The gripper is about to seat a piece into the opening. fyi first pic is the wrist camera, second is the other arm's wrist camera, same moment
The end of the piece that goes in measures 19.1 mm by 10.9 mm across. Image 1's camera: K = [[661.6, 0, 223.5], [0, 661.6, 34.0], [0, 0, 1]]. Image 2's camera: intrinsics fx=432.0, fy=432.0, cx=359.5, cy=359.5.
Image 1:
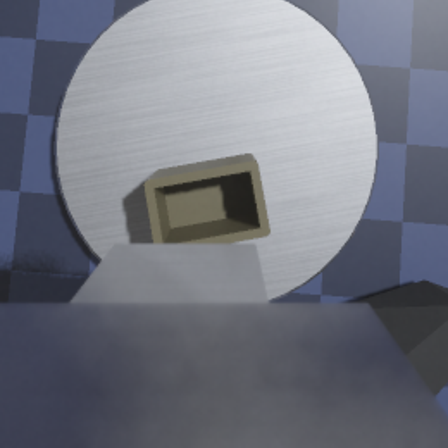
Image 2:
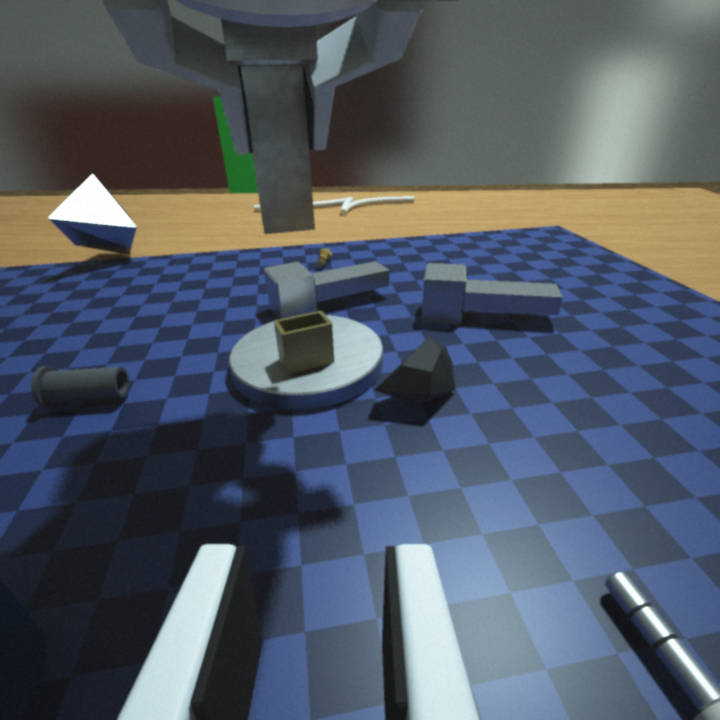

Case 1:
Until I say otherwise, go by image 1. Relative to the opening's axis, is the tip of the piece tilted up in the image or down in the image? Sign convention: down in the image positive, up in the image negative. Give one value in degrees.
0

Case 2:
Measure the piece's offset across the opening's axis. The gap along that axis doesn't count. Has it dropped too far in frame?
Yes

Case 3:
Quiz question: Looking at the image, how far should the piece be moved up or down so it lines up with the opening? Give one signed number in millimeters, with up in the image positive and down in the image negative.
+3.4 mm

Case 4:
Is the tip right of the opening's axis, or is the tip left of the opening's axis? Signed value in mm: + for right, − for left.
-1.9

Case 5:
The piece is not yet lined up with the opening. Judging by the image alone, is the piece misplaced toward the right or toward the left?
Toward the left

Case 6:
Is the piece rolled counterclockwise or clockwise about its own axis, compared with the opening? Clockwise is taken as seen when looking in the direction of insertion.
Clockwise

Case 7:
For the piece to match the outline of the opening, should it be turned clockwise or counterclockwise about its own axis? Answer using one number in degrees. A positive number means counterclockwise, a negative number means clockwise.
10
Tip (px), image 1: [184, 285]
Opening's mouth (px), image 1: [207, 208]
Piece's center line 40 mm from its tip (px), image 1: [152, 437]
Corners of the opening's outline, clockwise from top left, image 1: [153, 188], [250, 170], [260, 228], [163, 245]
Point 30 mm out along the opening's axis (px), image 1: [202, 239]
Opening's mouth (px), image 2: [302, 322]
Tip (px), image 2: [288, 228]
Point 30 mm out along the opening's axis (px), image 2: [295, 256]
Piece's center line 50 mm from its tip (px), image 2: [271, 73]
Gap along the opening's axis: 42.6 mm
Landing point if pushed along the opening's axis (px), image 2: [299, 326]
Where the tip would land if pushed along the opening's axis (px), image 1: [197, 225]

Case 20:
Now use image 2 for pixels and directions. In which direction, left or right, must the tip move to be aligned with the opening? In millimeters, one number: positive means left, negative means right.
-1.6

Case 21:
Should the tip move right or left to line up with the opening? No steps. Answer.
Right
